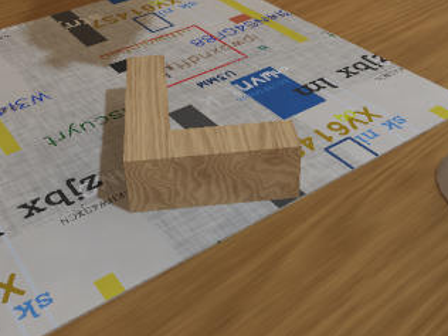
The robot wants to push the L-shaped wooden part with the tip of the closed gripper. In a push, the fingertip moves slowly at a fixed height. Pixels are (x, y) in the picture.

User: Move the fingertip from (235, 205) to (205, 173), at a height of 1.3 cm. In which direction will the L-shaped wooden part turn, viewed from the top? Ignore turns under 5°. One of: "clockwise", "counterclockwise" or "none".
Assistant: none
